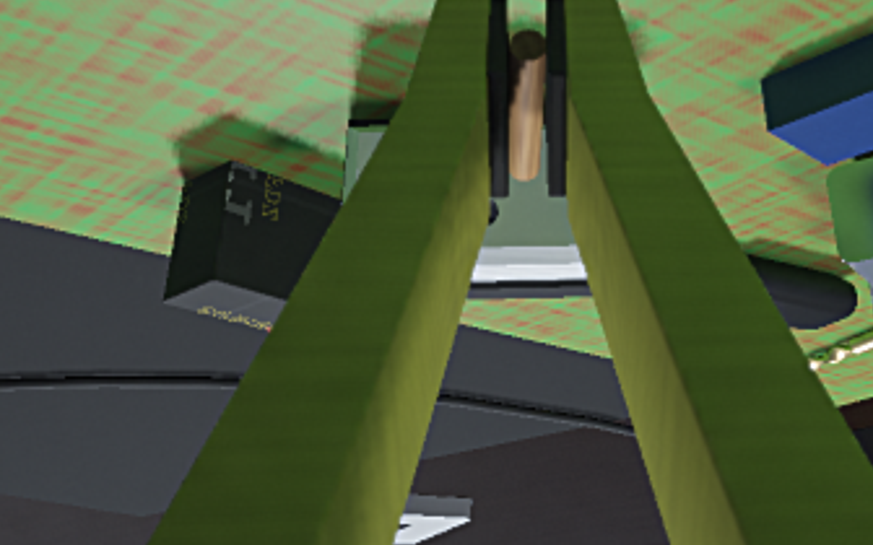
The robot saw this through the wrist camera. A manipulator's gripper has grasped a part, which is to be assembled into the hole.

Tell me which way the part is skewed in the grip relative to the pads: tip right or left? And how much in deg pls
Left, 1°
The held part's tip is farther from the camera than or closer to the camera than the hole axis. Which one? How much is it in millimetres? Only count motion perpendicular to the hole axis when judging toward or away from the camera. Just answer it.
Closer, 1.4 mm
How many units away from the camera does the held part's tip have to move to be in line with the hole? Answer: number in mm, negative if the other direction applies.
+1.4
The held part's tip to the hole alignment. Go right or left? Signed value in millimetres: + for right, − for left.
-5.9
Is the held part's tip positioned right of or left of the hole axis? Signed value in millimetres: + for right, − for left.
+5.9
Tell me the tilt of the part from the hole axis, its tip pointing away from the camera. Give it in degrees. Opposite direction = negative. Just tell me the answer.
0
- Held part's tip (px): x=524, y=166
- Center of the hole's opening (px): x=482, y=212
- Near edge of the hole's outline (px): x=482, y=227
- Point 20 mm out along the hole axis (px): x=478, y=151
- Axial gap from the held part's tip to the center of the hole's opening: 17.8 mm
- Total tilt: 1°
